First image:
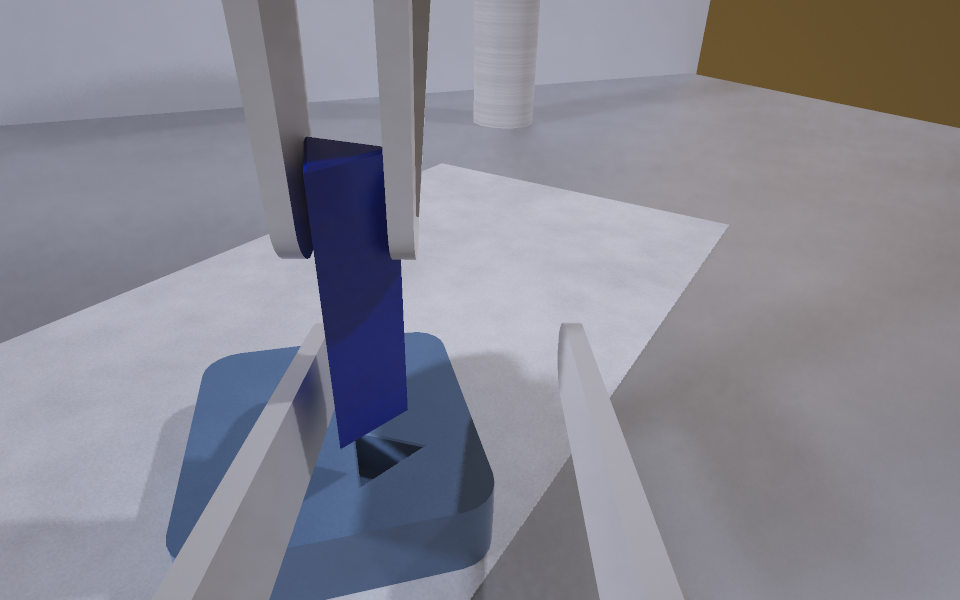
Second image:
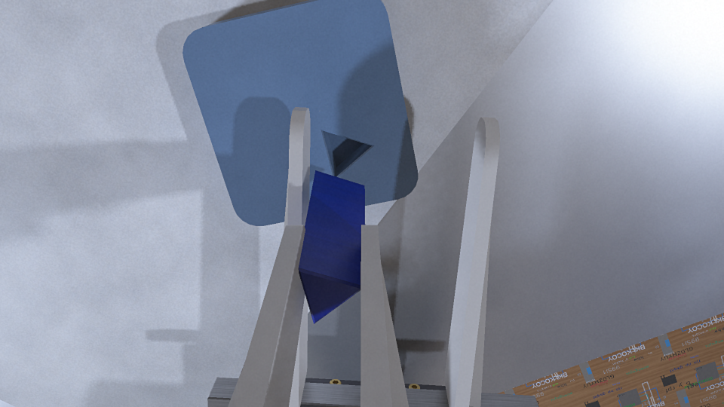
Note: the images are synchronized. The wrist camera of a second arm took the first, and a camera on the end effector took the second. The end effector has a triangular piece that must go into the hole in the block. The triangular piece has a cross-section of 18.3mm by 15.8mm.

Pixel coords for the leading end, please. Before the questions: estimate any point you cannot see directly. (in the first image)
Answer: [362, 418]
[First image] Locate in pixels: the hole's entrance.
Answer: [379, 453]
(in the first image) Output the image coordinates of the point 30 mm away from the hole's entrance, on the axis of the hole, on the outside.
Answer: [371, 358]
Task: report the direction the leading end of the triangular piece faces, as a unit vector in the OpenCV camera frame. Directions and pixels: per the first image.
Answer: [-0.03, 0.84, 0.54]
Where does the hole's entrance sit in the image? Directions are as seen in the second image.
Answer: [343, 152]
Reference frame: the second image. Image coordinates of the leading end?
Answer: [335, 189]
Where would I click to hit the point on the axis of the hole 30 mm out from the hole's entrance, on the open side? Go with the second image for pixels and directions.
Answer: [339, 180]
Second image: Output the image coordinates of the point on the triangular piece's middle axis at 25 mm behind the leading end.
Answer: [332, 223]
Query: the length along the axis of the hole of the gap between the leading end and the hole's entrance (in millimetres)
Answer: 18.7
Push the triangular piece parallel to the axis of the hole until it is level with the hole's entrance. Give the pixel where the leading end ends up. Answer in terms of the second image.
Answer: [338, 172]
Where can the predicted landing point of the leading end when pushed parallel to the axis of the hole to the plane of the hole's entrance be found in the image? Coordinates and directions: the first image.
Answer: [368, 477]
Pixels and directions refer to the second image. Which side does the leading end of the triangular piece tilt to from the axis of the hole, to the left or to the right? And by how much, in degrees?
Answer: 1° left
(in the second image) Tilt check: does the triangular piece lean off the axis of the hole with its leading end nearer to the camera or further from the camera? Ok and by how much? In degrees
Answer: 3° nearer
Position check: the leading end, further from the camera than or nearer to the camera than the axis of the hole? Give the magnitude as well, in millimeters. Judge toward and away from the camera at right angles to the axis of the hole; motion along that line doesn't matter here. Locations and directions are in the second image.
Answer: 8.3 mm further
